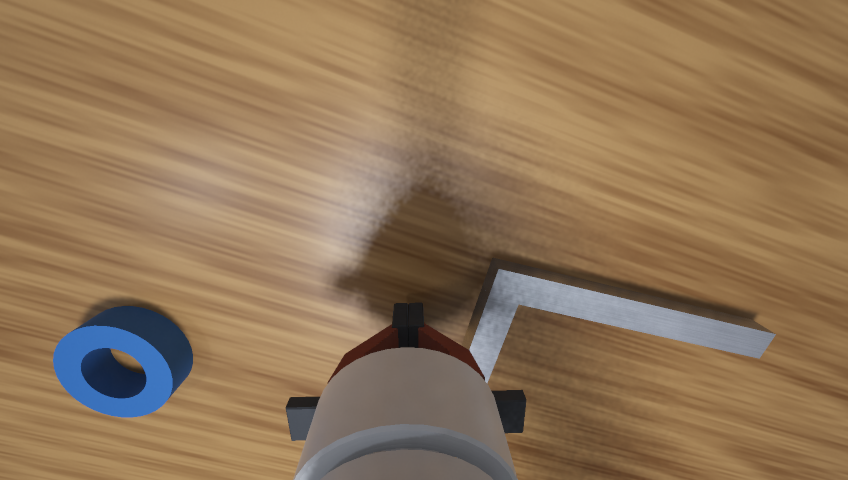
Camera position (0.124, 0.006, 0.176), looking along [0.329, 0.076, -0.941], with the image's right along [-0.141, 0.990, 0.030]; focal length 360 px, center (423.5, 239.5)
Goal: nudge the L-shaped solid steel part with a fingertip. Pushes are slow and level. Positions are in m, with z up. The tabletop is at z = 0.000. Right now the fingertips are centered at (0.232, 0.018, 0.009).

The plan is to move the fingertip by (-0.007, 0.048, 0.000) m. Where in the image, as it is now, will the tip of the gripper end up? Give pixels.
(498, 322)

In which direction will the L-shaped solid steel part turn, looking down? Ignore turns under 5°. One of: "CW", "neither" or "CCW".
neither

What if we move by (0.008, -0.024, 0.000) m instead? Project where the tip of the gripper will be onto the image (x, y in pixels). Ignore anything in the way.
(362, 332)

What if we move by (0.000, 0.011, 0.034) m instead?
(431, 369)

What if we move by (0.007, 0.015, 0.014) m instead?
(437, 353)
